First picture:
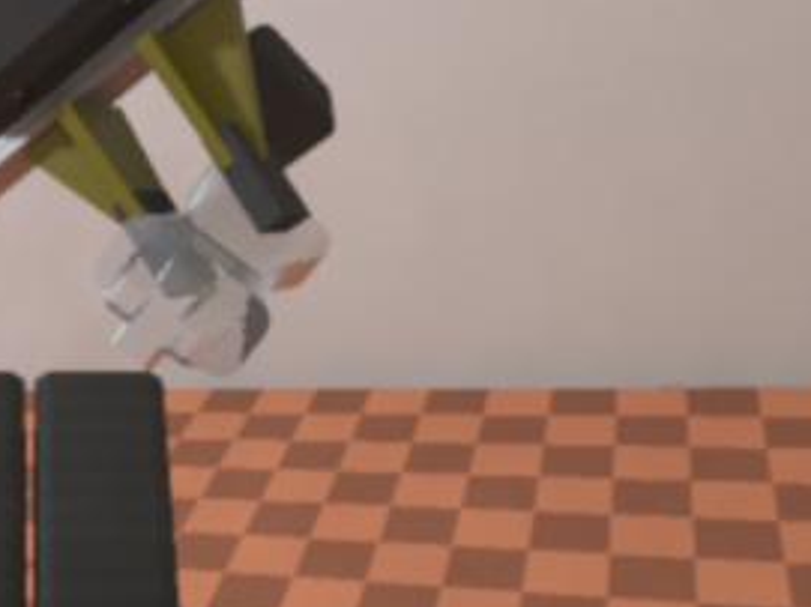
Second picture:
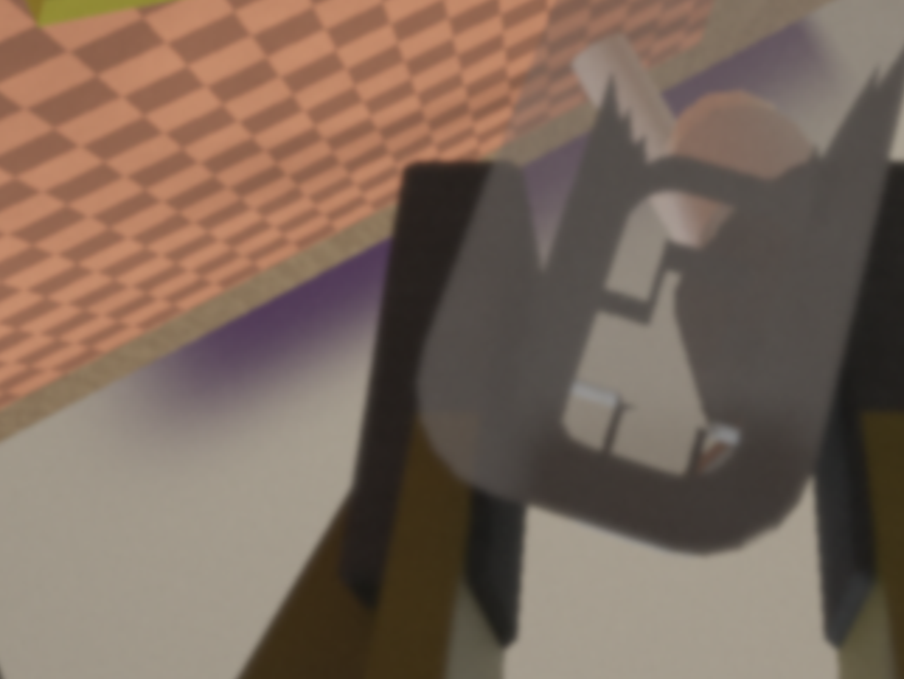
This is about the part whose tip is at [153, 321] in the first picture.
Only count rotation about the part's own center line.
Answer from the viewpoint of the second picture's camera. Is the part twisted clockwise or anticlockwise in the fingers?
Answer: clockwise

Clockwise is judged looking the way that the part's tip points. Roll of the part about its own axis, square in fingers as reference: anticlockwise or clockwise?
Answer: clockwise

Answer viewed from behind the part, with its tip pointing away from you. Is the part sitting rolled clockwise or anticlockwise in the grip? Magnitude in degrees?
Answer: clockwise, 16.8°

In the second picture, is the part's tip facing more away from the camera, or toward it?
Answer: away

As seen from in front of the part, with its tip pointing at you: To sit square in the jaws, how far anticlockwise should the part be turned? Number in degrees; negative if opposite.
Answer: -16.8
